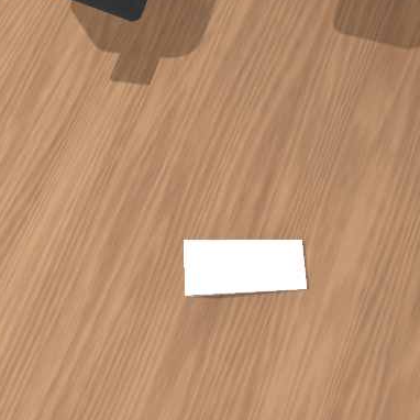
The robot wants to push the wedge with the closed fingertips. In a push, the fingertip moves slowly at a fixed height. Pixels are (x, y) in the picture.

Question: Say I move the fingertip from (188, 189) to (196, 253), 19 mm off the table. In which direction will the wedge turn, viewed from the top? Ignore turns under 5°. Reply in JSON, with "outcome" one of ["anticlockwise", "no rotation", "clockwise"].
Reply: {"outcome": "anticlockwise"}
